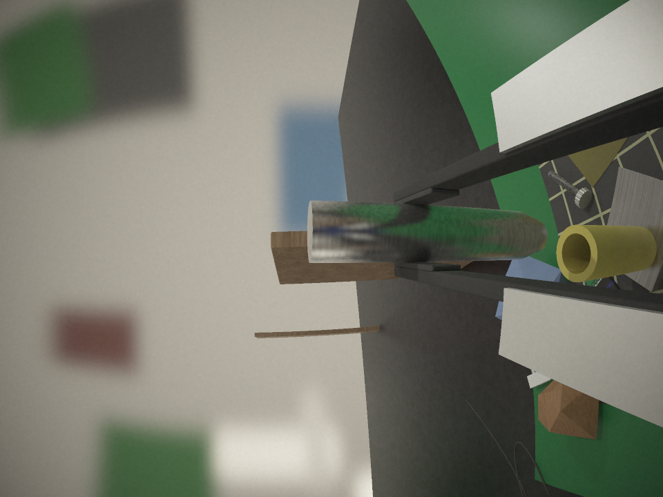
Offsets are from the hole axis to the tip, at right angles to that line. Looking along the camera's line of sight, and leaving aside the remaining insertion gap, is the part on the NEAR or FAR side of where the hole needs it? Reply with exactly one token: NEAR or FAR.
NEAR
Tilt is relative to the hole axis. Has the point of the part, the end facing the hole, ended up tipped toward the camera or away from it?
Away from it
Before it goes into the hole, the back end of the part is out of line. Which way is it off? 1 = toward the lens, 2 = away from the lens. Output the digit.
1
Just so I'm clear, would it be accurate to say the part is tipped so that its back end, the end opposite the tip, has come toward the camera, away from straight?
Yes
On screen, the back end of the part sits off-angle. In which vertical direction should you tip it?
Down
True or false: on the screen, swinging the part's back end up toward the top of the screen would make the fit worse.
True
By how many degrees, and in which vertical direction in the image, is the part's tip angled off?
2° down
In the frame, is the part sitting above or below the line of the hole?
Above
